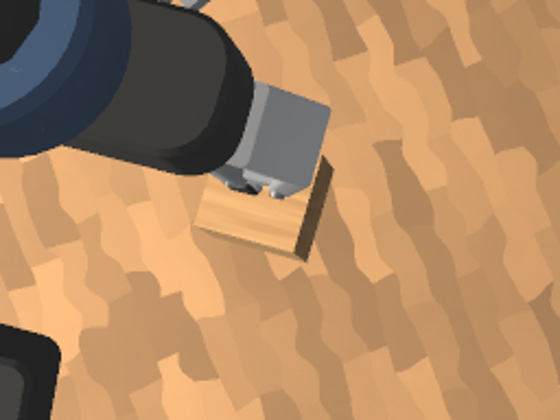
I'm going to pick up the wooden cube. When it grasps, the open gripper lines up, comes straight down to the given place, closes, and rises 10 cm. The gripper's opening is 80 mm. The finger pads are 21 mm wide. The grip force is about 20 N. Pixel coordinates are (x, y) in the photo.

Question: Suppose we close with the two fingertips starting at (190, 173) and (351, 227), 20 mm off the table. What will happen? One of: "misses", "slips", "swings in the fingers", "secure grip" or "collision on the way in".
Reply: secure grip
